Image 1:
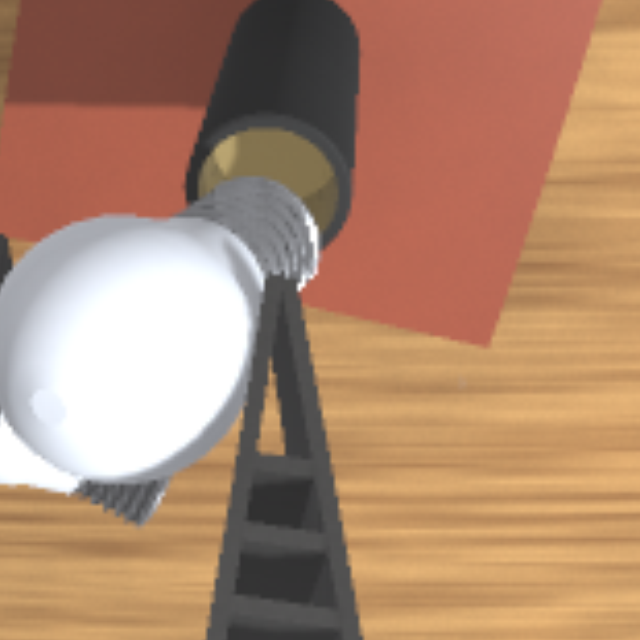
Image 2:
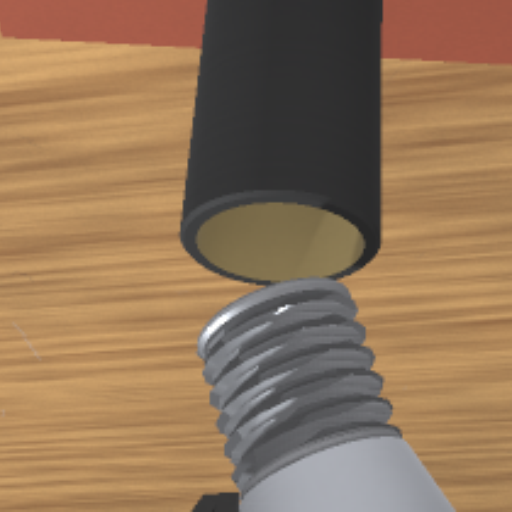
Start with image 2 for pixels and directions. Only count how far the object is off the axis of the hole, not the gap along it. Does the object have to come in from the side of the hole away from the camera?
No
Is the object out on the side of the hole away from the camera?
No
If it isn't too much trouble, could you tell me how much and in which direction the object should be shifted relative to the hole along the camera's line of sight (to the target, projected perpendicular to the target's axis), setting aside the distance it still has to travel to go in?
2 mm away from the camera
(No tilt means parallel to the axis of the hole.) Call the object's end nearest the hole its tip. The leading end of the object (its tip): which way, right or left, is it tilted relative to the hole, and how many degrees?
Left, 20°
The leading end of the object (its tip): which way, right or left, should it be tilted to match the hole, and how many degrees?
Right, 20°
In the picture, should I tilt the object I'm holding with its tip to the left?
No
